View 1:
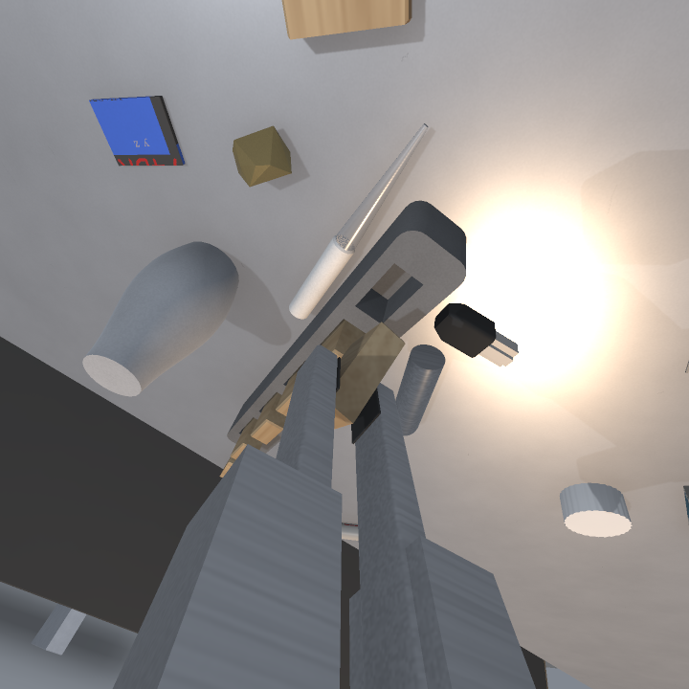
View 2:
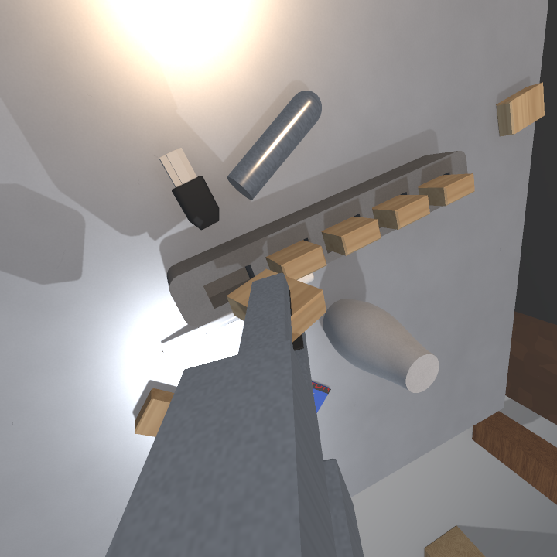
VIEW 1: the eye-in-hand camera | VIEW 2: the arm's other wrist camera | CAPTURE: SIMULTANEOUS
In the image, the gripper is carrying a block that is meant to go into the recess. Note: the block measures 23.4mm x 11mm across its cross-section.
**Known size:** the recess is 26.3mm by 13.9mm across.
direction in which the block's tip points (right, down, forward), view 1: [0.53, -0.69, 0.49]
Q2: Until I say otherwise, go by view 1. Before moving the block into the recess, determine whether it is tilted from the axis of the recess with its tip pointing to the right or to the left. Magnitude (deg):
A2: 17° right
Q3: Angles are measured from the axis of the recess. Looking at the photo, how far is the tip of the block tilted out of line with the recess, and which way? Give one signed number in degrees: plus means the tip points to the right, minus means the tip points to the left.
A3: 17°
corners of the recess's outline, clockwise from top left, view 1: [394, 263], [423, 284], [381, 324], [355, 306]
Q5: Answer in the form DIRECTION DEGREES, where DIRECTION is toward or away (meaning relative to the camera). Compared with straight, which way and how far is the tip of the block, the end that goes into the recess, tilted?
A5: toward 12
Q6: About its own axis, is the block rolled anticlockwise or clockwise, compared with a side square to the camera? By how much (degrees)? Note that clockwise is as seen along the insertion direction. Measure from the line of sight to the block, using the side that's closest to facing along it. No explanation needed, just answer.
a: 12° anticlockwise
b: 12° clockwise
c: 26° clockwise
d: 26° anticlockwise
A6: b
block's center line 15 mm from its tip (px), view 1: [356, 372]
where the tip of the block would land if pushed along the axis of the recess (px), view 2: [237, 278]
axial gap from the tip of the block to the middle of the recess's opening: 22 mm
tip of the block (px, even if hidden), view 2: [249, 291]
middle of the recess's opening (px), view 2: [232, 286]
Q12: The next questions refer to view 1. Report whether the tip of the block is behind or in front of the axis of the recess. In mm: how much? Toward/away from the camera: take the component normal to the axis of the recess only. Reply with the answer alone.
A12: 5 mm behind
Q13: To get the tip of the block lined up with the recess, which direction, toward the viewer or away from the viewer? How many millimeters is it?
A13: 5 mm toward
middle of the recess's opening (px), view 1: [387, 296]
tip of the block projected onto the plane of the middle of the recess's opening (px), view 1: [387, 305]
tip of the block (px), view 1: [377, 342]
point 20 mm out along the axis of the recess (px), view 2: [242, 298]
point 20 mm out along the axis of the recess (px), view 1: [379, 328]
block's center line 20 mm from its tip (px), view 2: [278, 305]
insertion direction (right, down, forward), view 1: [0.23, -0.67, 0.70]
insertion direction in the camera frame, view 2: [-0.38, -0.26, 0.89]
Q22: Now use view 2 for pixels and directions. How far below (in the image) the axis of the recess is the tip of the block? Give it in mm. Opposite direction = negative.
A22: -4
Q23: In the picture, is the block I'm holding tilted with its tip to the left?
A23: Yes
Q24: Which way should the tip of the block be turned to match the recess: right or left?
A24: Right
